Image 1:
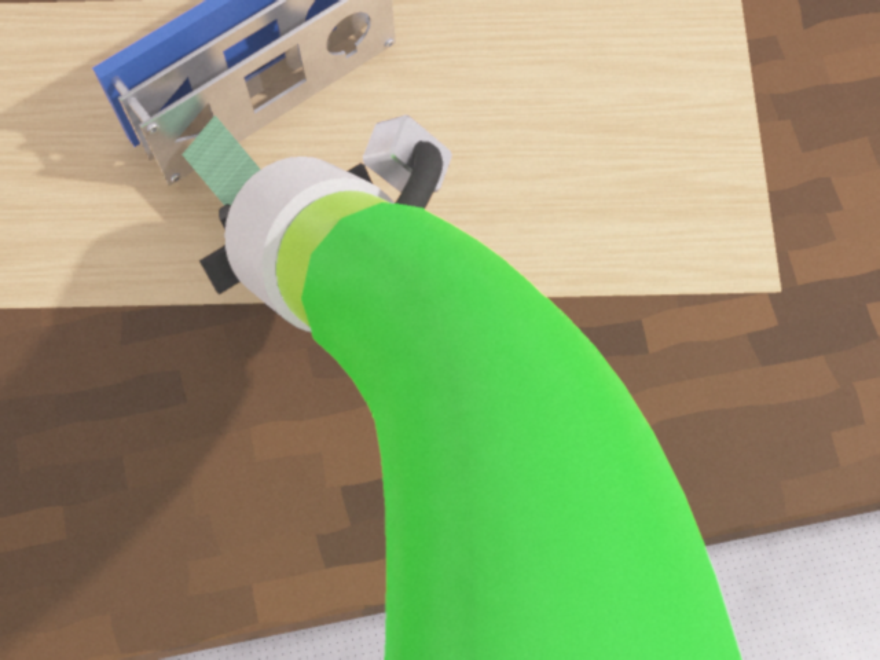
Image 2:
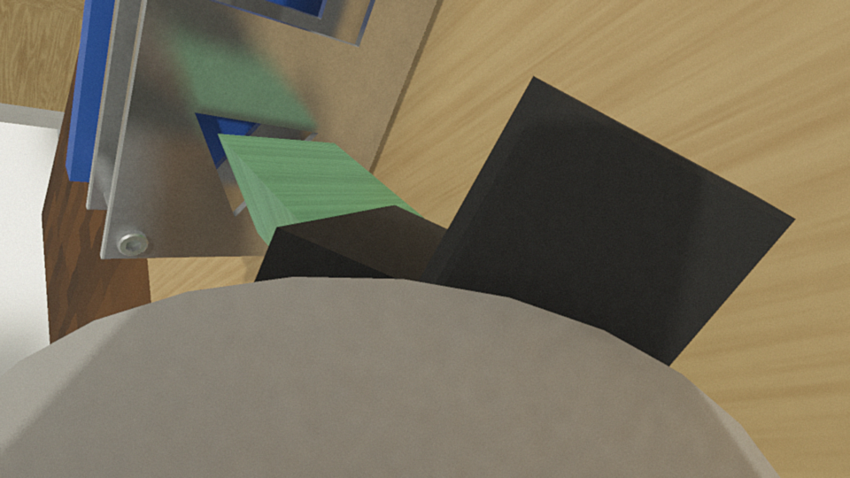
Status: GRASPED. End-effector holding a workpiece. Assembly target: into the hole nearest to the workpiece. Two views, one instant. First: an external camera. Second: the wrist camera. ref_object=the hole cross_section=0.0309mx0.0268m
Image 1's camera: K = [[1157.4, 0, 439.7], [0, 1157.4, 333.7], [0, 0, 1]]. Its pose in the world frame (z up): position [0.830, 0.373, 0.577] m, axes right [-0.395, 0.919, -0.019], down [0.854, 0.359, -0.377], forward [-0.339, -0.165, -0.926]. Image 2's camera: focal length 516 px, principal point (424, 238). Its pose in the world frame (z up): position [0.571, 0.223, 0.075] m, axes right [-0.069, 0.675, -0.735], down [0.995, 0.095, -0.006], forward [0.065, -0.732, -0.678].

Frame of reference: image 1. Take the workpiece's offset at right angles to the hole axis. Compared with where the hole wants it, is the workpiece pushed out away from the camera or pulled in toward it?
Pushed out

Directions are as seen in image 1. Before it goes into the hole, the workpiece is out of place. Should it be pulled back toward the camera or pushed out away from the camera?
Pulled back

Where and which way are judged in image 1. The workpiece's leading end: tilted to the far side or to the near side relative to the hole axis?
near side

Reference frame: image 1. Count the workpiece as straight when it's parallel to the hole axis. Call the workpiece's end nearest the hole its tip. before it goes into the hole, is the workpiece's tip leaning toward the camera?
yes

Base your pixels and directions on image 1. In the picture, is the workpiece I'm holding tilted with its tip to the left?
Yes

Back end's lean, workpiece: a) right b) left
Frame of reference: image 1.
a

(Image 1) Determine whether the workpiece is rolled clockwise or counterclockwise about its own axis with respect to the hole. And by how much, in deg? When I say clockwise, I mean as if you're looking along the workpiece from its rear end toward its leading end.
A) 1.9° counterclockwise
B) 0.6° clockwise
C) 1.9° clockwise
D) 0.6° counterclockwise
A

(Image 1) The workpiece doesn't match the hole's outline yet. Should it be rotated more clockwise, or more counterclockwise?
It should be rotated more clockwise.
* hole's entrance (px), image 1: (201, 125)
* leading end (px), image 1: (207, 136)
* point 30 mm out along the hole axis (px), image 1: (230, 162)
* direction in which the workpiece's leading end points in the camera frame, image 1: [-0.63, -0.74, 0.23]
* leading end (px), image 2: (272, 172)
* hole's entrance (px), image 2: (252, 156)
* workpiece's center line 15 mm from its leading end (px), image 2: (303, 203)
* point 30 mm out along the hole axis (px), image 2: (302, 225)
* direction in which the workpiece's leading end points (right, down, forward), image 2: [-0.62, -0.54, 0.56]
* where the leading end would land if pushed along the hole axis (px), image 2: (263, 159)
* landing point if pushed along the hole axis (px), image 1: (201, 129)

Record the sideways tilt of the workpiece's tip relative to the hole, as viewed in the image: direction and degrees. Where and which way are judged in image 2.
Left, 4.9°
